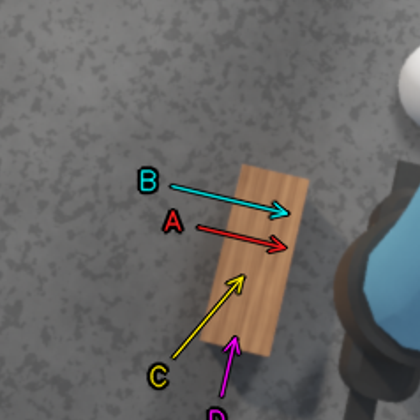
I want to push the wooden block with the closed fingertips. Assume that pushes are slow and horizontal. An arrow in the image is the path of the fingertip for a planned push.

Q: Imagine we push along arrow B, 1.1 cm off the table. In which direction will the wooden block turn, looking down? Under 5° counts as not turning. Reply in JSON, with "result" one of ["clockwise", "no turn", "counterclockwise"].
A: {"result": "clockwise"}
